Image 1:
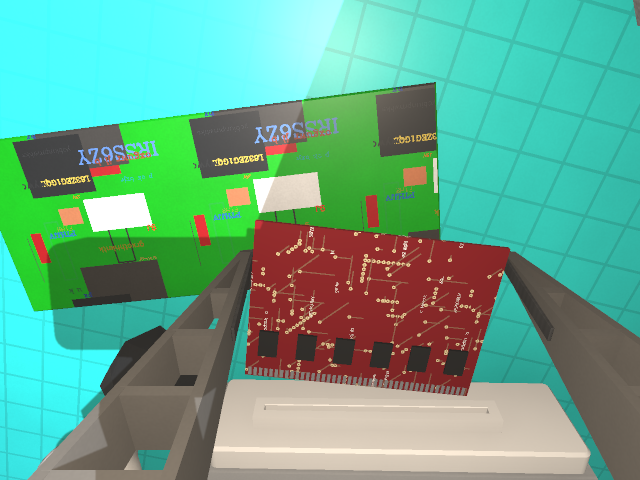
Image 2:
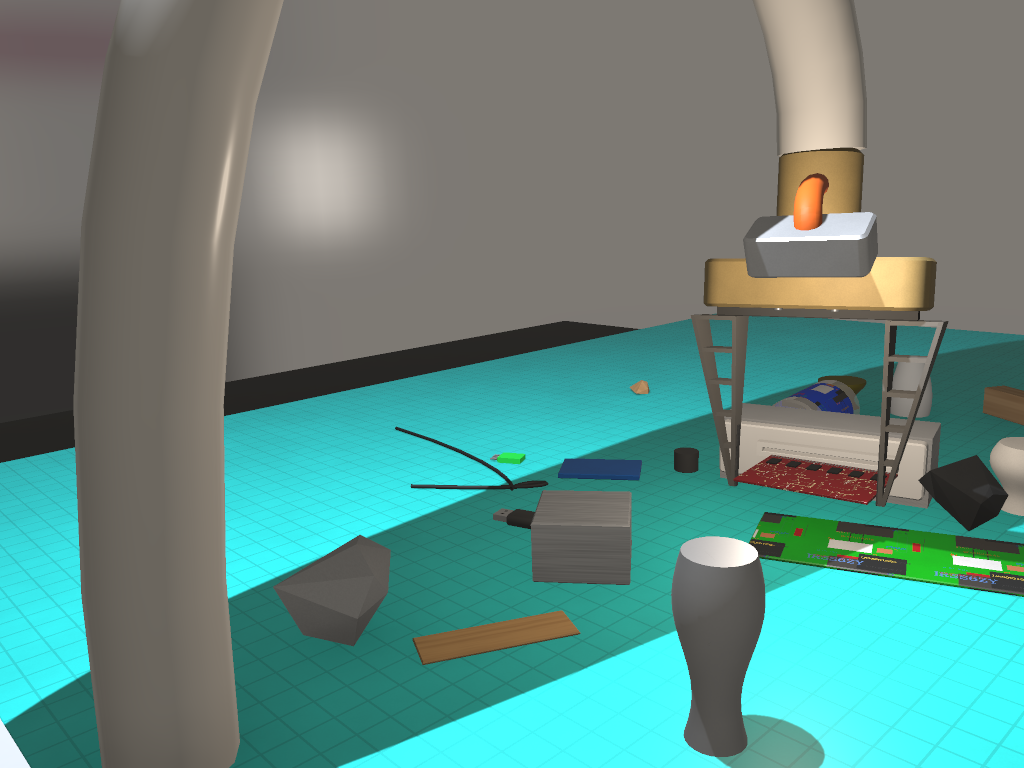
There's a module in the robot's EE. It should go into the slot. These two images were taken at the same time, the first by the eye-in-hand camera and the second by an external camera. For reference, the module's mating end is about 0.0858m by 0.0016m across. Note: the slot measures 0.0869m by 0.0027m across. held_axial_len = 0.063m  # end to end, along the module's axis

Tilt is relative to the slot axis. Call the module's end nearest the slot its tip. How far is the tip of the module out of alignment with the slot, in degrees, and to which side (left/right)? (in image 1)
7 degrees, left
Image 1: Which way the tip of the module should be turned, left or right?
It should be turned to the right.
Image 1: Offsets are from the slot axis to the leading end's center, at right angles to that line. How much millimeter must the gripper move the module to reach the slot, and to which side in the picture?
7.8 mm to the right
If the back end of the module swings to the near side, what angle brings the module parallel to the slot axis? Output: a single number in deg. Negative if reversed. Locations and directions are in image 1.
1
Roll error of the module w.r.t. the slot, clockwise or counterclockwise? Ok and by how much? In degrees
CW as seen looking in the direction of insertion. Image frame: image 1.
1° counterclockwise
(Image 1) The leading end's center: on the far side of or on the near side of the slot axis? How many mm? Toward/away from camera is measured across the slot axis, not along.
0.8 mm to the far side
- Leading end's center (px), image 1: [356, 384]
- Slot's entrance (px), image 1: [375, 408]
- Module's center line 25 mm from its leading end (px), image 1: [366, 329]
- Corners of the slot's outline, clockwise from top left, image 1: [267, 404], [484, 407], [486, 412], [266, 409]
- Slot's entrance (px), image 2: [824, 457]
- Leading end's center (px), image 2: [832, 464]
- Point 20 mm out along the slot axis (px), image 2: [817, 465]
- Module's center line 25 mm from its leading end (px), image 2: [818, 474]
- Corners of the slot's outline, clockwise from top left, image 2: [763, 447], [889, 463], [889, 467], [763, 451]
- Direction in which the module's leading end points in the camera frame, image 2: [0.63, -0.20, 0.75]
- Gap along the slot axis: 10.3 mm
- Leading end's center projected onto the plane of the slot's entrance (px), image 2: [835, 460]
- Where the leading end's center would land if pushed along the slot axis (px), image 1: [355, 405]
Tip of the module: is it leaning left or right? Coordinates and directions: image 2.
Right.
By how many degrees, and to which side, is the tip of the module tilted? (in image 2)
7° to the right
